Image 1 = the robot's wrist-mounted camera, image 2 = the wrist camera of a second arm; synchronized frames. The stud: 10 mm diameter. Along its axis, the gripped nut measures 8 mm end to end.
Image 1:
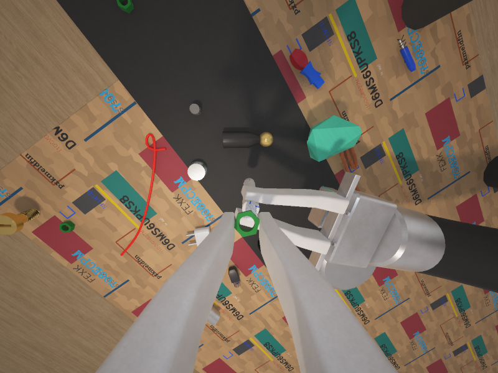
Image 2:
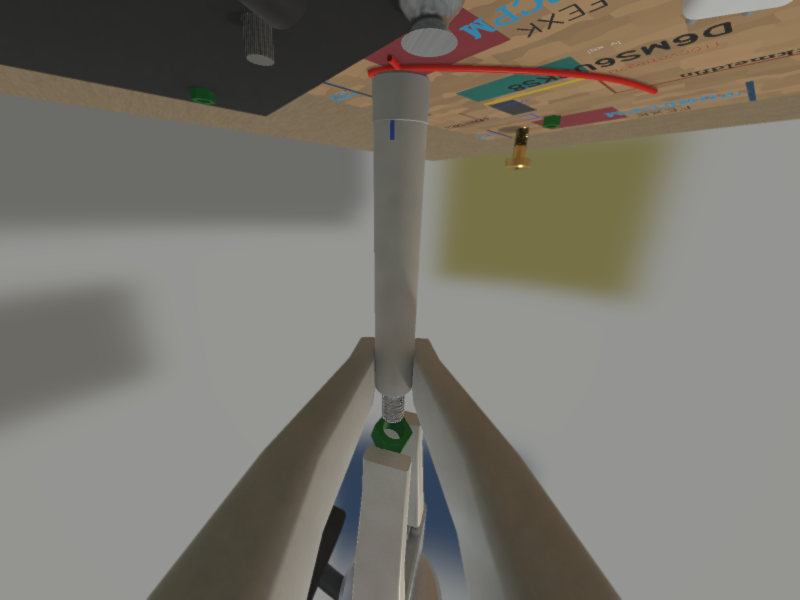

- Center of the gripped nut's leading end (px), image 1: (247, 222)
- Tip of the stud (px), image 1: (251, 216)
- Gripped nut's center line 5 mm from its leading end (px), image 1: (246, 223)
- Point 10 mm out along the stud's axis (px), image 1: (251, 221)
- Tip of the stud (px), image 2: (393, 414)
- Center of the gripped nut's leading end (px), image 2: (394, 428)
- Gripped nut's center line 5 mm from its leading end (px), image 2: (391, 434)
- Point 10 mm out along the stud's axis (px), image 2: (392, 431)
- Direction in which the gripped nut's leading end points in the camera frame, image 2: [0.28, -0.82, -0.49]
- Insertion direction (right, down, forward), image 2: [0.03, -0.91, -0.42]
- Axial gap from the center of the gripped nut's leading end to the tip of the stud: 11.6 mm
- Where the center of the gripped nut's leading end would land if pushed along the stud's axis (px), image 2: (394, 409)
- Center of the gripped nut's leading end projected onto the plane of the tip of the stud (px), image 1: (247, 215)
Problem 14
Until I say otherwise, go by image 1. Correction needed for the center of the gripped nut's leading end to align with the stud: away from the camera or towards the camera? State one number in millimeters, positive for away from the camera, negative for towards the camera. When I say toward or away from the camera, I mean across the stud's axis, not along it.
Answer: 0.3
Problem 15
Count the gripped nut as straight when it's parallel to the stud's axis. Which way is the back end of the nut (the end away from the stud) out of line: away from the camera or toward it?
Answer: Toward it
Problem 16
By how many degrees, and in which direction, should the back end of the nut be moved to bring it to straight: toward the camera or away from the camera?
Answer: 16°, away from the camera
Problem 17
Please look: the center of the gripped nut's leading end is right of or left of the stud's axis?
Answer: Left
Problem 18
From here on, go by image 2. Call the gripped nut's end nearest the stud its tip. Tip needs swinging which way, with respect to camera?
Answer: Away from the camera.
